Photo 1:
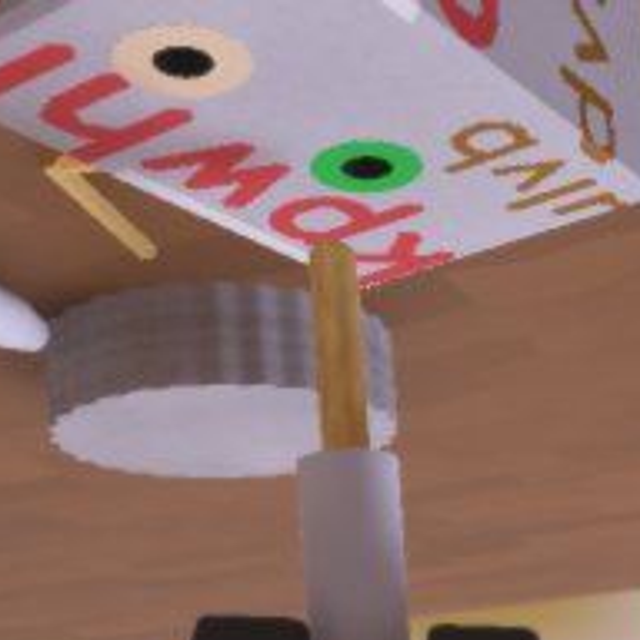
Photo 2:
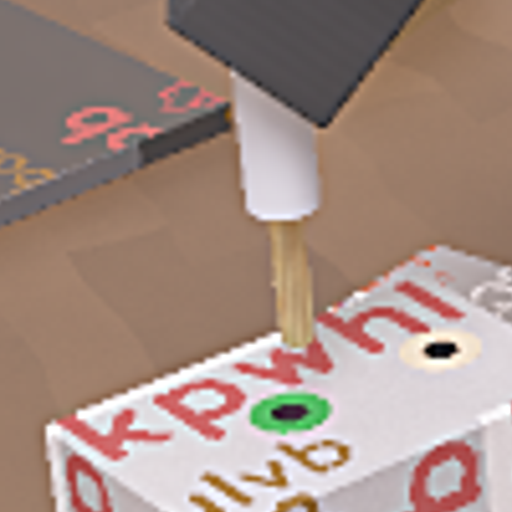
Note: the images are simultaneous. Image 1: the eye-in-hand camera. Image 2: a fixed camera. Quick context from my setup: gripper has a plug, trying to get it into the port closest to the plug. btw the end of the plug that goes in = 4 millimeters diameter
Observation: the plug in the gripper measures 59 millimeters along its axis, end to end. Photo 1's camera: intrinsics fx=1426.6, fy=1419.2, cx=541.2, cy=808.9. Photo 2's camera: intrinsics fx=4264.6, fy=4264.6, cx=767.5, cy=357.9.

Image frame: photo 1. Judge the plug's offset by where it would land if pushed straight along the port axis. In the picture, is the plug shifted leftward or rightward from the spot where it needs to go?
It's shifted leftward.
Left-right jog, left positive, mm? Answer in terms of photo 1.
-3 mm
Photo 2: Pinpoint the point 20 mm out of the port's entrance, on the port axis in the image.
(272,259)
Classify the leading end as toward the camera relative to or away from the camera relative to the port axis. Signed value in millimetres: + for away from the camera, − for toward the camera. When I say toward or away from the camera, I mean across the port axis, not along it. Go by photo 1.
-2
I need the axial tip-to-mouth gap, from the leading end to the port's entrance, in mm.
7
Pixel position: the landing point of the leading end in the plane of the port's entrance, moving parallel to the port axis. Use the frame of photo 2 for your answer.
(305,397)
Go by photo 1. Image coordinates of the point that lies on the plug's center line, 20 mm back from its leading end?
(348,485)
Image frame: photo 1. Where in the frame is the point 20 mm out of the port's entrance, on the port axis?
(383,401)
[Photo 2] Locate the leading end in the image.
(299,342)
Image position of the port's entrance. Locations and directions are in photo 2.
(290,413)
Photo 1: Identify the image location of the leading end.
(331,247)
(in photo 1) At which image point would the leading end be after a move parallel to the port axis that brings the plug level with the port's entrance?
(325,159)
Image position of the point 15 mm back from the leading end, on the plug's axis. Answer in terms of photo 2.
(286,226)
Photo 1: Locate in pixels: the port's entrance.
(366,167)
